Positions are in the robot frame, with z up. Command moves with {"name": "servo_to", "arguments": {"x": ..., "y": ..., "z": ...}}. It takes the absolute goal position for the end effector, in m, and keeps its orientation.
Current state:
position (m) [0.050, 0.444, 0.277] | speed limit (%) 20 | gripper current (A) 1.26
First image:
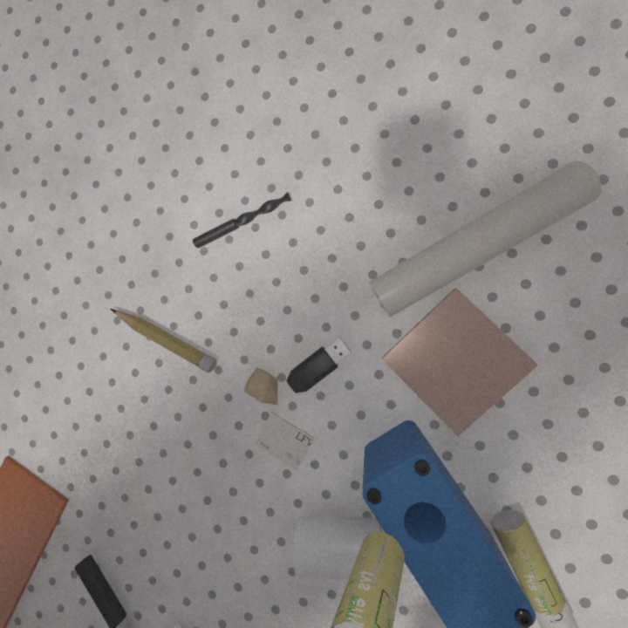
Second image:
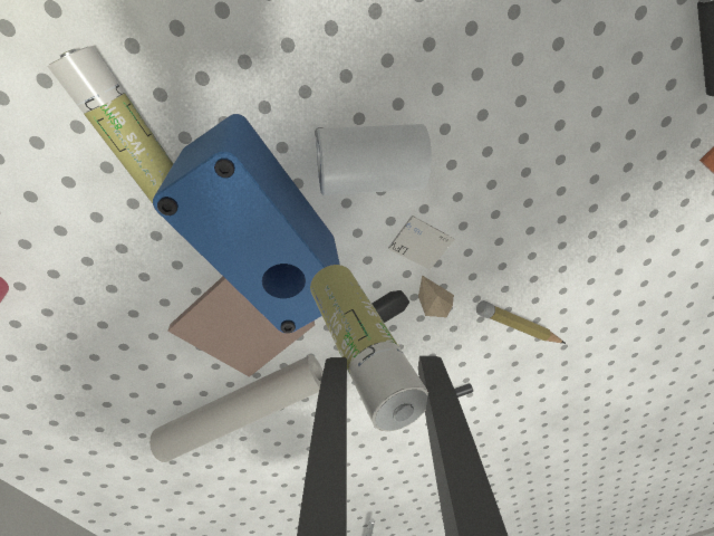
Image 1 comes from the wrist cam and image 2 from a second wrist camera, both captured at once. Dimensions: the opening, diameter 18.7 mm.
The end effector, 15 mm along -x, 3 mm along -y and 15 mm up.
{"name": "servo_to", "arguments": {"x": 0.035, "y": 0.441, "z": 0.292}}

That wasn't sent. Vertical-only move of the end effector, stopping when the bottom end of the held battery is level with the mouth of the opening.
{"name": "servo_to", "arguments": {"x": 0.050, "y": 0.444, "z": 0.264}}
